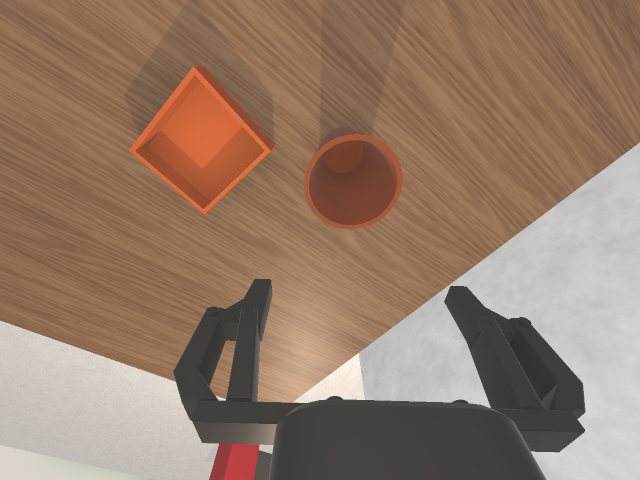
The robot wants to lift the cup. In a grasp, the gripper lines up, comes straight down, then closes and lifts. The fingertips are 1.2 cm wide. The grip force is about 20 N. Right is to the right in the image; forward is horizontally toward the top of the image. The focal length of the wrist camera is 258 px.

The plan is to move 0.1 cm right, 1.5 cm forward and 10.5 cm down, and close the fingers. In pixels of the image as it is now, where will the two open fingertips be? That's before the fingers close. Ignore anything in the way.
[292, 188] and [400, 192]

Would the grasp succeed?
Yes.

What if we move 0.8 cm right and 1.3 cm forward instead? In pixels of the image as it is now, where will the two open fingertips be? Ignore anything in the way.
[284, 268] and [469, 275]

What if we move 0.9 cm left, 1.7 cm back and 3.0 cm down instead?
[268, 276] and [408, 281]

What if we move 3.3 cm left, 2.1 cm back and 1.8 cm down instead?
[227, 293] and [374, 298]

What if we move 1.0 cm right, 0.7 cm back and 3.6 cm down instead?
[296, 258] and [436, 264]
